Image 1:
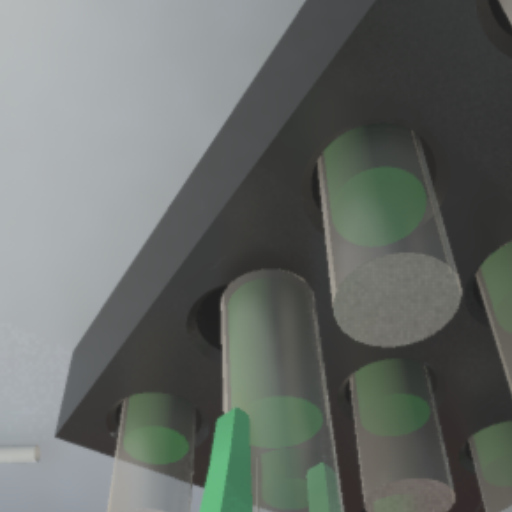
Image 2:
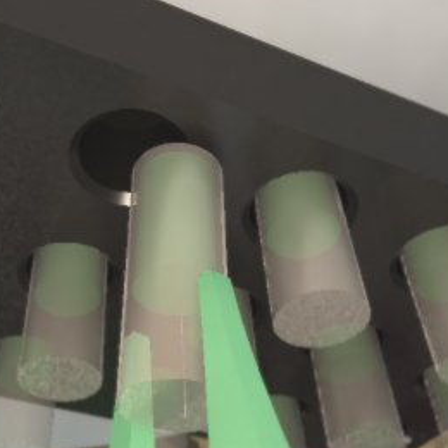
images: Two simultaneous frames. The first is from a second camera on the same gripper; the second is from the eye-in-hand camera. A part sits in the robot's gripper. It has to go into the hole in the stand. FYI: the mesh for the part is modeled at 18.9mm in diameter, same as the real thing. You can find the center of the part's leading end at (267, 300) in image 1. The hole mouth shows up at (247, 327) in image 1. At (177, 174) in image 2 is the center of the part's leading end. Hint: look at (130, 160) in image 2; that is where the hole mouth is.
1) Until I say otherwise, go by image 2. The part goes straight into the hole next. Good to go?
No. Tilt the part's back end 2° right and 3° closer to the camera, pivoting on its tip. Shift the part 10 mm left and 3 mm closer to the camera. Then slide it straight in.
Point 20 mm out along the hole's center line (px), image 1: (246, 400)
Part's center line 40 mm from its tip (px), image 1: (281, 470)
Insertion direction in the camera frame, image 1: [0.00, -0.78, 0.63]
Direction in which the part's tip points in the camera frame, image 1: [-0.04, -0.80, 0.59]
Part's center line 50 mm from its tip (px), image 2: (174, 386)
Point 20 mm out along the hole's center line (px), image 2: (128, 229)
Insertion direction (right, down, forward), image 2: [0.00, -0.76, 0.65]
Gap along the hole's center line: 2 mm
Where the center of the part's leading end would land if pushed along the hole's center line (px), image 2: (177, 169)
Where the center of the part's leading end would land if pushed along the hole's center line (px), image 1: (267, 295)
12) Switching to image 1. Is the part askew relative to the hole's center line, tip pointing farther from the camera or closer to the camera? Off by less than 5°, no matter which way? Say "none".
none
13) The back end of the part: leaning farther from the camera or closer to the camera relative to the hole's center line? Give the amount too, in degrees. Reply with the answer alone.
Farther, 3°
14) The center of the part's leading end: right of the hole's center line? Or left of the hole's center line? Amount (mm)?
Right, 4 mm
